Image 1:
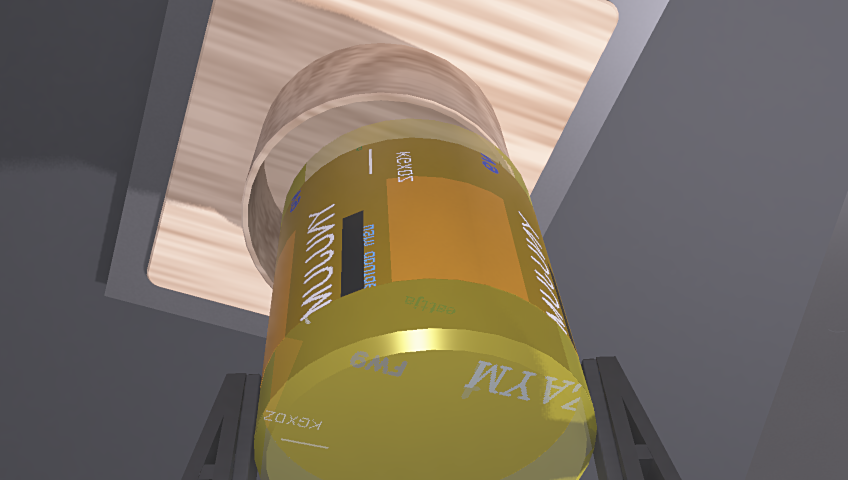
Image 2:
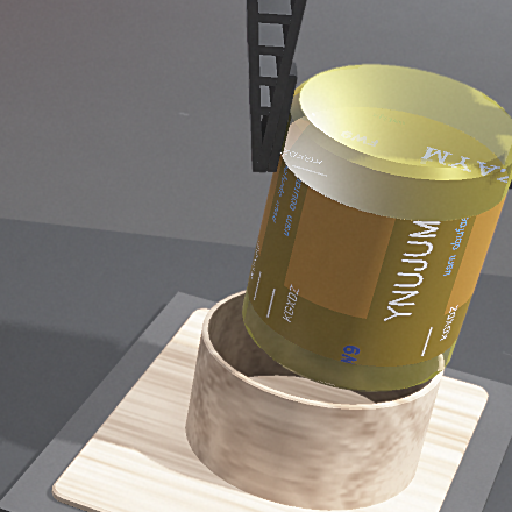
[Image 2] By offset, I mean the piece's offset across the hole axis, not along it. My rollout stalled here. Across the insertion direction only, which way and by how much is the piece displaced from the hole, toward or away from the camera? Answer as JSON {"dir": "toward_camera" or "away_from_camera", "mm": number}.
{"dir": "away_from_camera", "mm": 2.8}
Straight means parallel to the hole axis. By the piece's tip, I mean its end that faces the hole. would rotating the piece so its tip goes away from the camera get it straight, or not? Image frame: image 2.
no
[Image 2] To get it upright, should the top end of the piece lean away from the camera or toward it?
away
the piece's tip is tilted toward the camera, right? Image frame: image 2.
no
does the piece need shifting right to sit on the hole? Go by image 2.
no
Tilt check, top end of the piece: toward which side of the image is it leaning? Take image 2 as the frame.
Right
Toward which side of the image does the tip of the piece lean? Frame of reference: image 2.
Left
